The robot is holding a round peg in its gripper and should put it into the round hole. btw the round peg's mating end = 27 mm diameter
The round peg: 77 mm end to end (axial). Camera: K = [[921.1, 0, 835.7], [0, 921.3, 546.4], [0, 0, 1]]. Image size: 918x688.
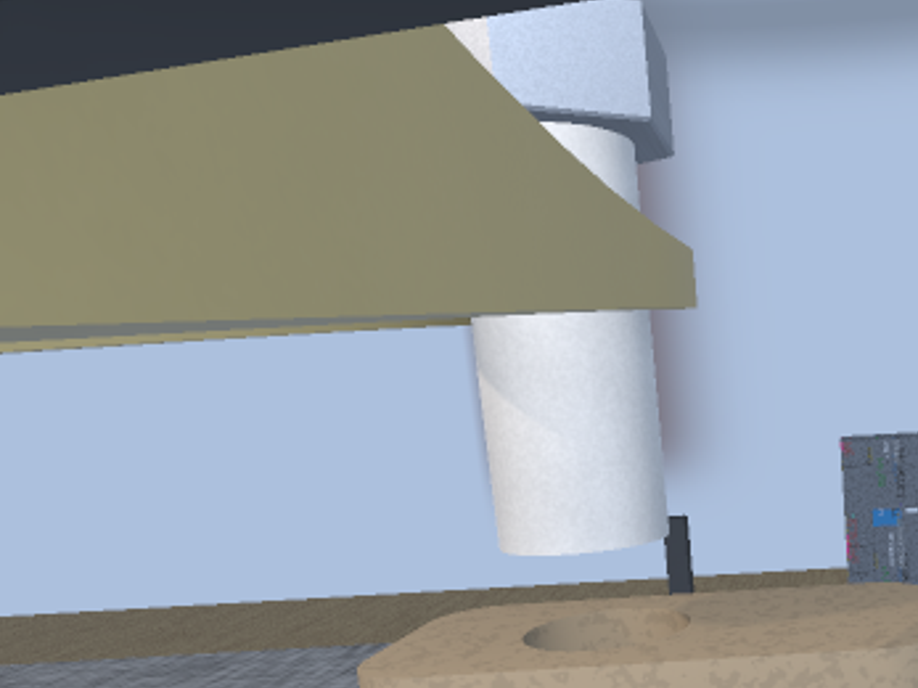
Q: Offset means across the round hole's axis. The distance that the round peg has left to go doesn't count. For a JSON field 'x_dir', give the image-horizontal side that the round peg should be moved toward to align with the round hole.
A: right
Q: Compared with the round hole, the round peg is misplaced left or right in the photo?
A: Left
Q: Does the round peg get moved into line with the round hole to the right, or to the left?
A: right
